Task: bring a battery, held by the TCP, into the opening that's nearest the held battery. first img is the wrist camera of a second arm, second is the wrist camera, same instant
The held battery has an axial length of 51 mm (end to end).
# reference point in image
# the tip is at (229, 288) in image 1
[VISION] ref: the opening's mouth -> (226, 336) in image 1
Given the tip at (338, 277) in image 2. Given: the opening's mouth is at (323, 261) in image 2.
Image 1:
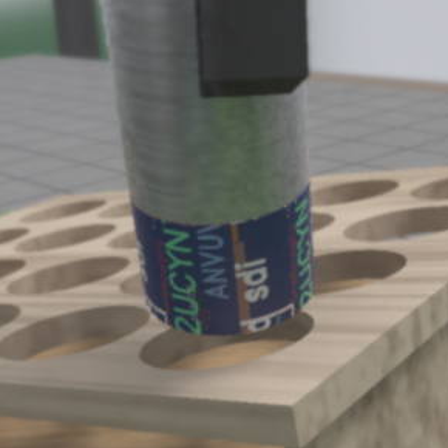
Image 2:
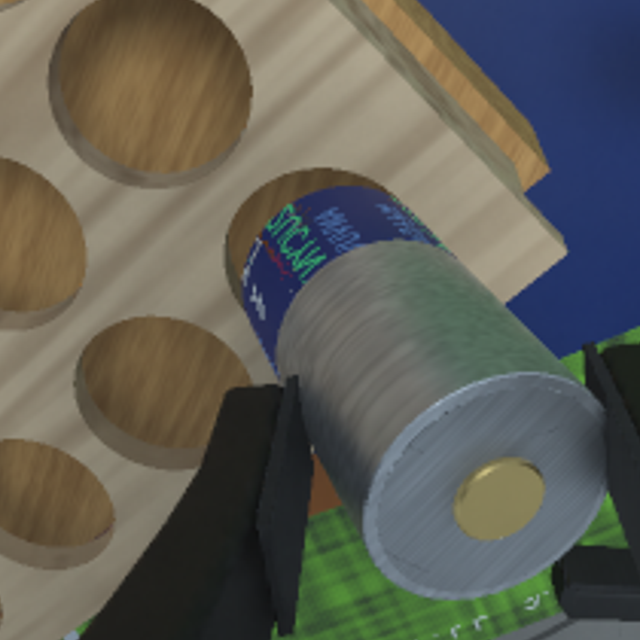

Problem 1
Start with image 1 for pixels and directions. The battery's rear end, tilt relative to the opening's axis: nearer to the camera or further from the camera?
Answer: nearer

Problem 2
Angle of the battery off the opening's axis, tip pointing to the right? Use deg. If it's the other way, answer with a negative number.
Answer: -5

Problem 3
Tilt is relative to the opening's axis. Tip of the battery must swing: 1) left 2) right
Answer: 2

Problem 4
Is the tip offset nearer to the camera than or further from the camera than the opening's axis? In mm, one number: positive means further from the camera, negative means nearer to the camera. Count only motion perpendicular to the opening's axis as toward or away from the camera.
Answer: -2.0

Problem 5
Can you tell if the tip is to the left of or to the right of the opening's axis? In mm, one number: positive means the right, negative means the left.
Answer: +1.9

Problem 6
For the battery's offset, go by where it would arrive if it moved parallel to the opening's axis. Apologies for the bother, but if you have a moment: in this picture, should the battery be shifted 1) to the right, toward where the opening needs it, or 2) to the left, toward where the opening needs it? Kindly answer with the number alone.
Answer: 2
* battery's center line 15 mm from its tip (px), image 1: (221, 201)
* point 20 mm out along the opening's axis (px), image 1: (202, 212)
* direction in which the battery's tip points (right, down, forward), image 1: [0.08, 0.86, 0.50]
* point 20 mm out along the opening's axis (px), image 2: (317, 334)
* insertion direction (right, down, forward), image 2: [-0.07, -0.37, 0.93]
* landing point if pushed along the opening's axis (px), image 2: (339, 251)
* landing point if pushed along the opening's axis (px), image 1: (239, 337)

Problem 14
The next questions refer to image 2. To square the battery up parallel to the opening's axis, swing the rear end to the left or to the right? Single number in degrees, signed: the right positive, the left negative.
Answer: -18
